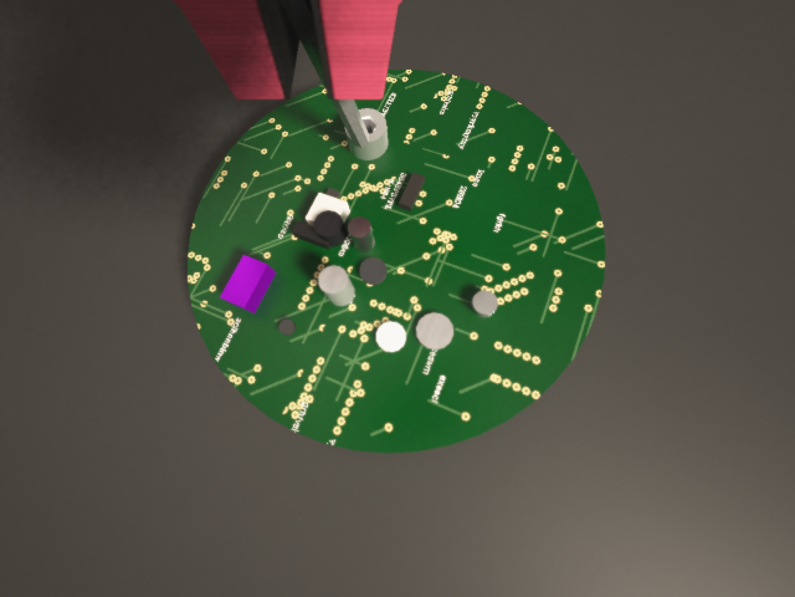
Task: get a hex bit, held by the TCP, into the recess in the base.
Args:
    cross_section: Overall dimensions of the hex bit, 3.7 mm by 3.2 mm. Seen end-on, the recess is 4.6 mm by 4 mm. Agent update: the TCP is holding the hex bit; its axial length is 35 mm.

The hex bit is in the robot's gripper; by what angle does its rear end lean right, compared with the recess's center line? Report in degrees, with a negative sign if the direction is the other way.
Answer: -10
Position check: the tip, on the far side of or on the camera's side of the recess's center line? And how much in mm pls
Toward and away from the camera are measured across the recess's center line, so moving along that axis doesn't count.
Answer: 4.2 mm to the camera's side
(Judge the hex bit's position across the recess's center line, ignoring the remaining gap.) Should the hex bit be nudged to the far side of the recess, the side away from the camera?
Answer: Yes
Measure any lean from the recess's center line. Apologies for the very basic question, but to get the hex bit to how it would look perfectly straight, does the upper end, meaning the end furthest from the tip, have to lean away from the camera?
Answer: Yes
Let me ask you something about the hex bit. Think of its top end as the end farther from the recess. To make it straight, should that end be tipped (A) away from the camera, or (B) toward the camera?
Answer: A
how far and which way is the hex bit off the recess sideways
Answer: 1.3 mm left
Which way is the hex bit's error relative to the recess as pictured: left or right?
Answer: Left
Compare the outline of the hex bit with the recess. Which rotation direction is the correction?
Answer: Clockwise
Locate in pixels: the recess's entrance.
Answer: (365, 125)
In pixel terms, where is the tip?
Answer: (362, 140)
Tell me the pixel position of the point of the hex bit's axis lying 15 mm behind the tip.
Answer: (336, 87)
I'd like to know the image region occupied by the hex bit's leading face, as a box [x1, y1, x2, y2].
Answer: [354, 132, 369, 148]
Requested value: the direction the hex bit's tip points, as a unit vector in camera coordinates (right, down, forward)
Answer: [0.21, 0.13, 0.97]
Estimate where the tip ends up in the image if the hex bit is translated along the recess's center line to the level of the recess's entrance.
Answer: (362, 142)
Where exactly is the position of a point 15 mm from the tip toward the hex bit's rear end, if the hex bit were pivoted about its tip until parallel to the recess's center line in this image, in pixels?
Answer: (349, 76)
